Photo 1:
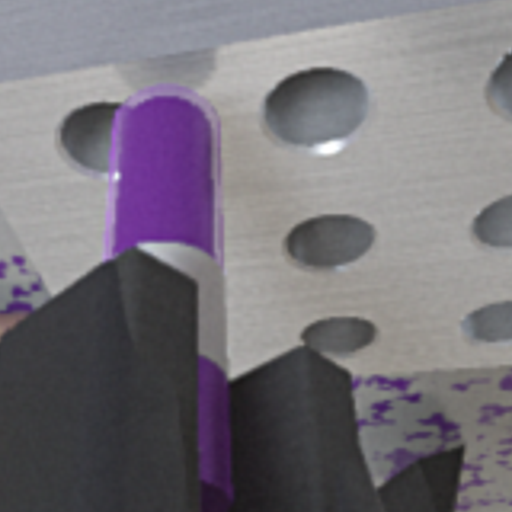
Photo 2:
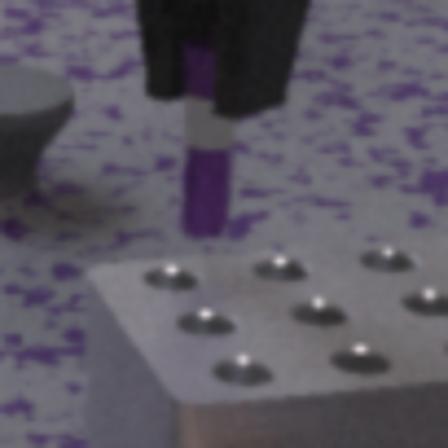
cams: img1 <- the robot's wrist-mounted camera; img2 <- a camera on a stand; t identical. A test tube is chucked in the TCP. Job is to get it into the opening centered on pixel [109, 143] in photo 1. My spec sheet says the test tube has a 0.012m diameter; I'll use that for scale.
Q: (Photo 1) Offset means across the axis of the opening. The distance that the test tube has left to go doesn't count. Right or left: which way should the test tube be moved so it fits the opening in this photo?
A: left
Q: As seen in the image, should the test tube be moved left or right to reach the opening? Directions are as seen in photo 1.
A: Left
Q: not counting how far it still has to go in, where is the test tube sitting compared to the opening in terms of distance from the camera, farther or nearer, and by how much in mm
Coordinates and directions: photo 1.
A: nearer, 11 mm
